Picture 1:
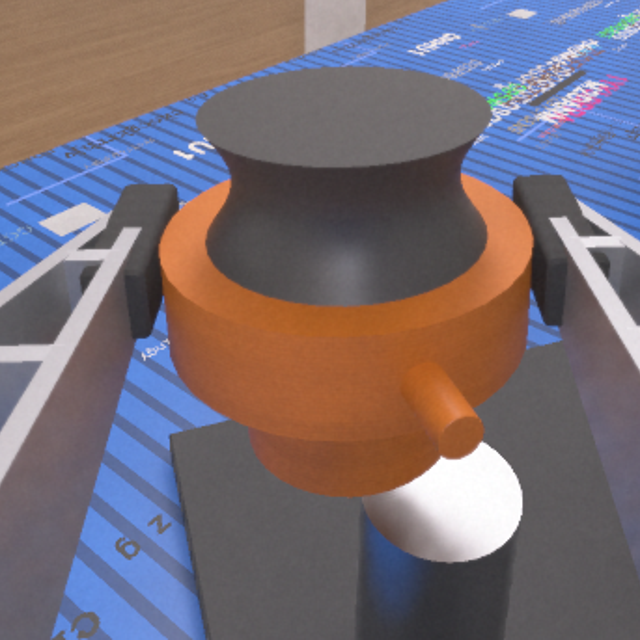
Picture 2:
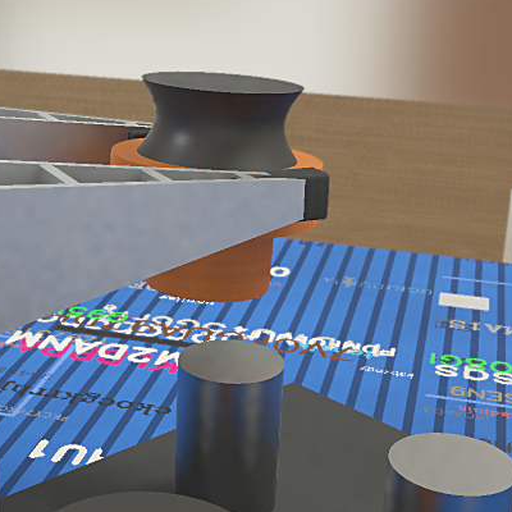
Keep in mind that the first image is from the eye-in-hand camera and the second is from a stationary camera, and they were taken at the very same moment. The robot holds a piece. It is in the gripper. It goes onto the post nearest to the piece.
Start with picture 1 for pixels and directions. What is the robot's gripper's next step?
Tilt the piece's rear end 3 degrees right and 3 degrees closer to the camera, pivoting on its lower end. Move the piece 14.1 mm right and 1.8 mm farther from the camera. Then guide it straight on.
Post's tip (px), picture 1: [441, 489]
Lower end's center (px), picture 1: [351, 419]
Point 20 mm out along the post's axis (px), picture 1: [450, 386]
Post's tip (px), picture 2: [231, 360]
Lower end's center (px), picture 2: [206, 283]
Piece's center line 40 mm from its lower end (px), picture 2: [219, 118]
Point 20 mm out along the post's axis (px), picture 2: [234, 280]
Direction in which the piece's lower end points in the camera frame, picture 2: [-0.07, 0.97, 0.23]
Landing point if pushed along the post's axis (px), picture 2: [204, 338]
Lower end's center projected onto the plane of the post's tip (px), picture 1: [349, 491]
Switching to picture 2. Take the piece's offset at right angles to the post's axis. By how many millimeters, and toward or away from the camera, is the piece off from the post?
12.6 mm away from the camera.
